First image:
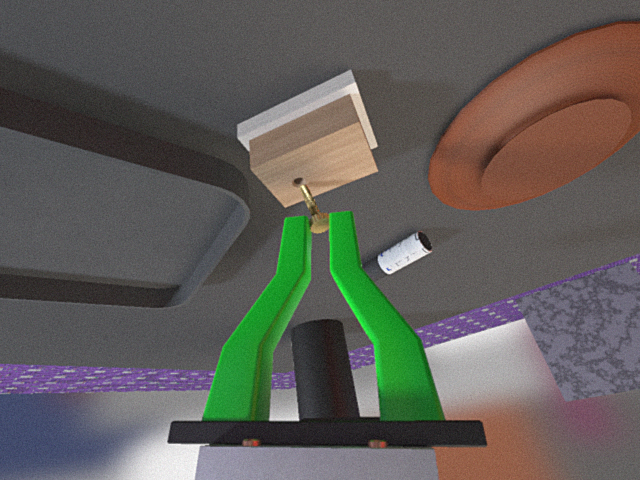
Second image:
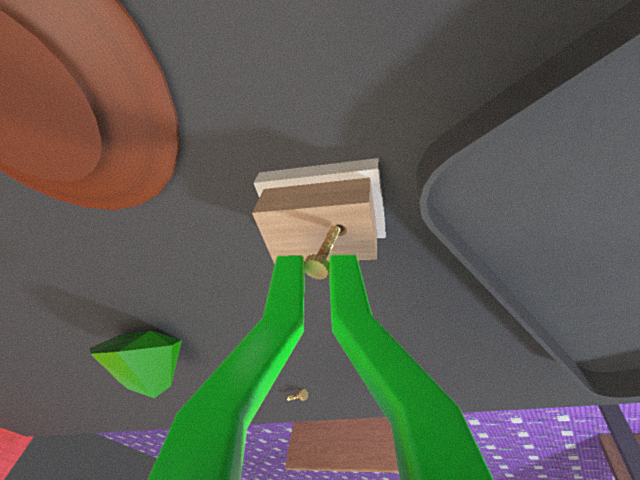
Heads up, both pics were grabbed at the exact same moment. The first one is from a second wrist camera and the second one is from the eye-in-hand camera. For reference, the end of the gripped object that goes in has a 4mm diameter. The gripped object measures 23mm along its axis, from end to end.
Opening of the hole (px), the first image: x=299, y=182
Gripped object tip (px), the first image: x=303, y=187
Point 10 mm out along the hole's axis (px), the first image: x=301, y=200
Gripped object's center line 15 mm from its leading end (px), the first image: x=315, y=211
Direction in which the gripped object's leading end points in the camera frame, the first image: [-0.35, -0.77, 0.53]
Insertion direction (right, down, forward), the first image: [-0.15, -0.84, 0.52]
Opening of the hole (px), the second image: x=338, y=230
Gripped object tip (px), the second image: x=335, y=228
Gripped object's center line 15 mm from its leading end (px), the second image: x=322, y=254
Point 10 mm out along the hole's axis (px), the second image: x=336, y=247
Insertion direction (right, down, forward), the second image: [0.14, -0.68, 0.72]
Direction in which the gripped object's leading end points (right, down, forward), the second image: [0.34, -0.65, 0.68]
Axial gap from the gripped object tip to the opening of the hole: 2 mm
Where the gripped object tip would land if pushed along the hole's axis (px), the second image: x=335, y=226
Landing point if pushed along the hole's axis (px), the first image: x=303, y=184
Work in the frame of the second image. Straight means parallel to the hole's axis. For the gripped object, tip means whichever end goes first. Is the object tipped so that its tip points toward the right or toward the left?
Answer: Its tip points toward the right.
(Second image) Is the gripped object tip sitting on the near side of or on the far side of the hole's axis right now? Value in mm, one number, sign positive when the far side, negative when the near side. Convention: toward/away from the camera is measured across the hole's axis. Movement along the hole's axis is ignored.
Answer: -2
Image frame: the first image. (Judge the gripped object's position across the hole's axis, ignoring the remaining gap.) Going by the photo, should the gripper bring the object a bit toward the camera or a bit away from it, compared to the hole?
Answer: A bit toward the camera, 2 mm.
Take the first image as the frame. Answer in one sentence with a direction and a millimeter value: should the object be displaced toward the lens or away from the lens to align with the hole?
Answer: It should be displaced 2 mm toward the lens.
